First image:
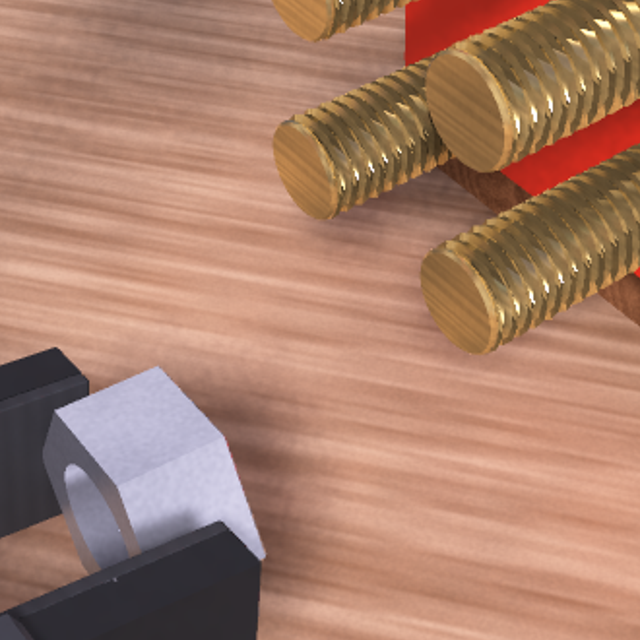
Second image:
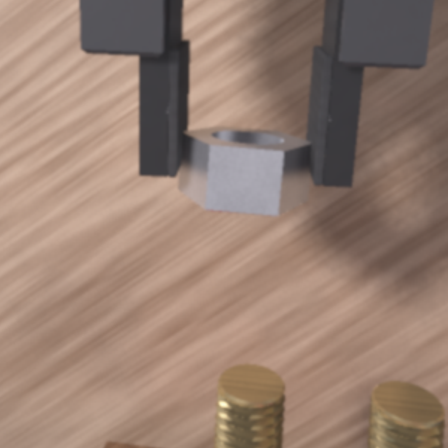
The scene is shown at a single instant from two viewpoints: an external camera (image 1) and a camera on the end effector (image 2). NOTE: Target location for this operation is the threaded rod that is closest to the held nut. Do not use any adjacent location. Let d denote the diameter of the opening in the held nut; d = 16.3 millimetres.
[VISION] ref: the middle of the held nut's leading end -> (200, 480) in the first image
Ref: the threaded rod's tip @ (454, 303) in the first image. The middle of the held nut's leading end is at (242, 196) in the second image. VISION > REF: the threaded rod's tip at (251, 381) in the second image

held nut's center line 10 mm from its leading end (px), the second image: (246, 153)
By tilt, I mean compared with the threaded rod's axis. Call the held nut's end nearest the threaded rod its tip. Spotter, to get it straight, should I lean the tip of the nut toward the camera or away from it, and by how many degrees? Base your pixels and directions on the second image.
Toward the camera, 3°
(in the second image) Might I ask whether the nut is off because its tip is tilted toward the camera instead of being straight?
No
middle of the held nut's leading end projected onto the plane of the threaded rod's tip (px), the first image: (476, 329)
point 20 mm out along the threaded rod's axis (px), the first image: (331, 369)
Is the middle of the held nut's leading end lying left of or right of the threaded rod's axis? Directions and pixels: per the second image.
left
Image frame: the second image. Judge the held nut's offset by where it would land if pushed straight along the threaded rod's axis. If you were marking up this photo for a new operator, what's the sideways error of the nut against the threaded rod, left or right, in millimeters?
Left, 4.4 mm
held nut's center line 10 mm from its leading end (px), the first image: (126, 515)
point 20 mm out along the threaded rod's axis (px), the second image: (256, 296)
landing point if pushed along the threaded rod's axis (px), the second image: (232, 376)
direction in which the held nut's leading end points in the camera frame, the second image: [-0.08, 0.99, 0.11]
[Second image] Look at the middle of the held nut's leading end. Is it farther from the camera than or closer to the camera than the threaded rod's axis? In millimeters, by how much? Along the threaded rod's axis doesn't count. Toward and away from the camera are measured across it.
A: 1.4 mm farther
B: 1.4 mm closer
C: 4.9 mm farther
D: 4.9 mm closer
A
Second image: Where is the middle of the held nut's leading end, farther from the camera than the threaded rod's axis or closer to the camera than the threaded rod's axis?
farther
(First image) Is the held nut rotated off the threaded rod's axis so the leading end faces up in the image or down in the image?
down
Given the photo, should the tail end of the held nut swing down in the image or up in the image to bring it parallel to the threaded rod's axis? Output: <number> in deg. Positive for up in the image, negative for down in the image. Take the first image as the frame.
-3
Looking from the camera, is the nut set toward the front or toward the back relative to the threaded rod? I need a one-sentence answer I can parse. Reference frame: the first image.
It is set toward the front.
